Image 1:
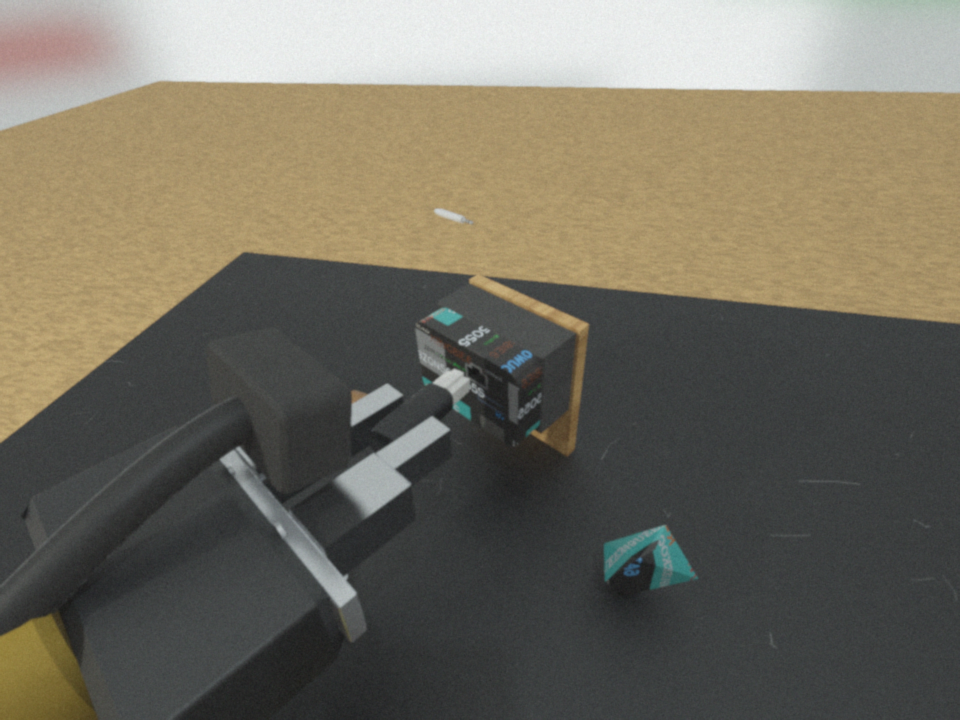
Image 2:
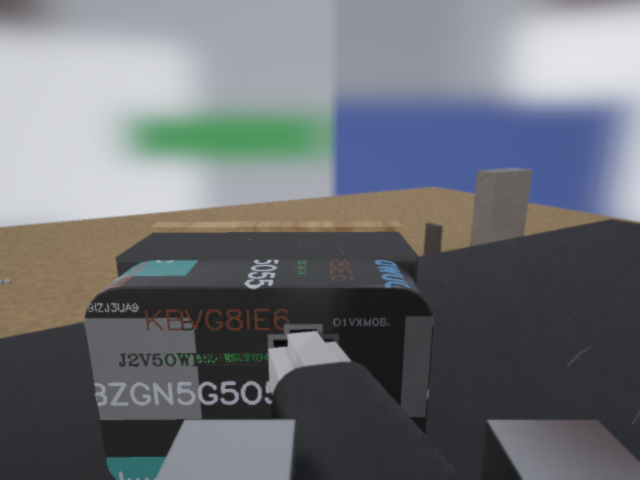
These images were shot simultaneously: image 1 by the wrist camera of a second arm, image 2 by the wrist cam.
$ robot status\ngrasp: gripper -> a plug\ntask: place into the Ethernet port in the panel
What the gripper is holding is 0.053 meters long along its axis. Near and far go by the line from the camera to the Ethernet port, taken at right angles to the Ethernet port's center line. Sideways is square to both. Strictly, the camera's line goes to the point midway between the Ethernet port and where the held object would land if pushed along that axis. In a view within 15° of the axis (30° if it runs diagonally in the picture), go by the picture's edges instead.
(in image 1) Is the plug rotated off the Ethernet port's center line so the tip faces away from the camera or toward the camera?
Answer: away
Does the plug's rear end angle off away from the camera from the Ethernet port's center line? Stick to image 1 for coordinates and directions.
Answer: no
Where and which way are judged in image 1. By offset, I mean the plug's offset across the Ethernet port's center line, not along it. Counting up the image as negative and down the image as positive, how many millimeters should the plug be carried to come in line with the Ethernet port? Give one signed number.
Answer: +3.2 mm
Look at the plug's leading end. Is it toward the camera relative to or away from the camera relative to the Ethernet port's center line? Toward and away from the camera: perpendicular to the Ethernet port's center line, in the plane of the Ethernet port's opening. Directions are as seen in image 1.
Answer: toward
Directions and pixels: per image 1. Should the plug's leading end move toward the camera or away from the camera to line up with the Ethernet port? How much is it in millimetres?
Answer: away, 4.0 mm
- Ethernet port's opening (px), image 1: [476, 376]
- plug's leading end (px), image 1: [458, 380]
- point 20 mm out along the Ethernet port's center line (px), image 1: [445, 398]
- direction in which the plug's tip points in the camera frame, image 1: [0.51, -0.44, 0.74]
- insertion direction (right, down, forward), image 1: [0.69, -0.48, 0.54]
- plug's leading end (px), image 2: [302, 363]
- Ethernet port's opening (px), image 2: [303, 355]
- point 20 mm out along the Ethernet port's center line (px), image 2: [300, 422]
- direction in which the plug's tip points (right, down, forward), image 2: [-0.24, -0.10, 0.97]
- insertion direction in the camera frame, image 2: [-0.02, -0.26, 0.96]
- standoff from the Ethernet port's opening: 11.4 mm
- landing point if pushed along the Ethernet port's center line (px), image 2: [304, 331]
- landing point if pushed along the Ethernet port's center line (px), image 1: [476, 368]
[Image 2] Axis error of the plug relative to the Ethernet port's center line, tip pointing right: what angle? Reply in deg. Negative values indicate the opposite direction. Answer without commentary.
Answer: -12
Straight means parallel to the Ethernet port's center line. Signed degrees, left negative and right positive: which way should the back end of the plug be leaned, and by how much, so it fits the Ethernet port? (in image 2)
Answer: -12°
